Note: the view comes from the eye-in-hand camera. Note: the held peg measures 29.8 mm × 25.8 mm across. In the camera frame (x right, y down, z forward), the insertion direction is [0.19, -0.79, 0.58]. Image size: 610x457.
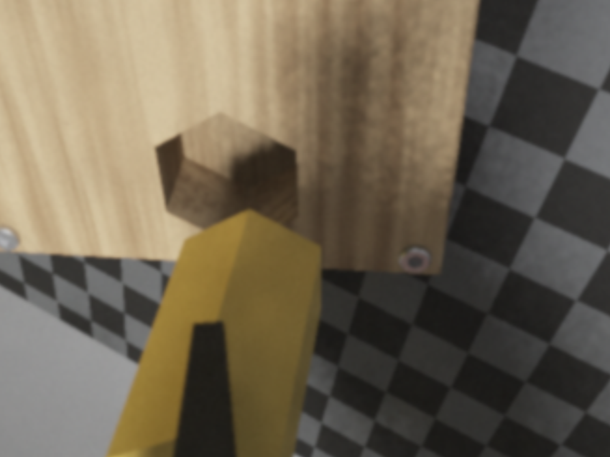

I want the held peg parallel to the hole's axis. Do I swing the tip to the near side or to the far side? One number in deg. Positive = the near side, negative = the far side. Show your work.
If it were straight, the held peg would be seen about 45° from end-on
It's seen about 40° from end-on
Its back end leans 45 - 40 = 5° to the near side, so its tip points to the far side
=> 5

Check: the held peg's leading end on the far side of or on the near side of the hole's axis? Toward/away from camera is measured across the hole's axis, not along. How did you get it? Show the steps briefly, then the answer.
Tip at (253, 274), hole at (227, 183)
Gap along the axis ≈ 18.0 mm
Pushed straight in, it lands at (267, 213)
Its miss has a component of 19.0 px to the far side
Scale that way ≈ 3.92 px/mm
Offset = 19.0 / 3.92 = 4.8 mm
=> Far side

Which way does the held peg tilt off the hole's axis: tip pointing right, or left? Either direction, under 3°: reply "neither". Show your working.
Tip at (253, 274)
20 mm back along its center line: (234, 346)
If it were straight, that would be at (235, 352)
The difference has a component of 3.0 px left
At about 5.61 px/mm, that's 3.0 / 5.61 = 0.5 mm
Its back end leans asin(0.5 / 20) = 1° that way, so its tip points right
=> neither

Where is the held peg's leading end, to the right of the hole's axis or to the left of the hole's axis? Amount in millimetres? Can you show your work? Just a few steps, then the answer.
Tip at (253, 274), hole at (227, 183)
Gap along the axis ≈ 18.0 mm
Pushed straight in, it lands at (267, 213)
Its miss has a component of 46.2 px right
Scale that way ≈ 4.96 px/mm
Offset = 46.2 / 4.96 = 9.3 mm
=> 9.3 mm right

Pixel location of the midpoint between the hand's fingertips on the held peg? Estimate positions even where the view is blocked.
(219, 395)

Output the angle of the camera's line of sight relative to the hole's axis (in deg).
40

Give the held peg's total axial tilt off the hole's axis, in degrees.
4
